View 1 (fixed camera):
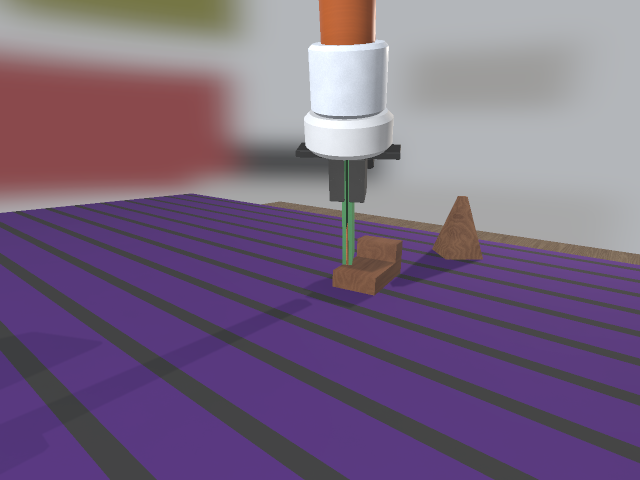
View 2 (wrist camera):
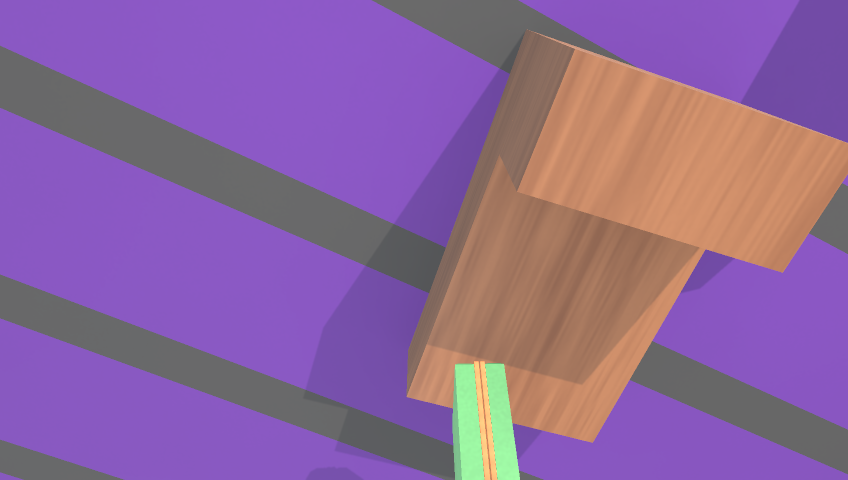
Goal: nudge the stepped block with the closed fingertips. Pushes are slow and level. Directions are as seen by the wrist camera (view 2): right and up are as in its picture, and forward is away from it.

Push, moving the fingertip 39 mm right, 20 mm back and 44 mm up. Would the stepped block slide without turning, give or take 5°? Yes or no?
Yes

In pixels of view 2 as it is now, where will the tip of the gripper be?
[722, 158]
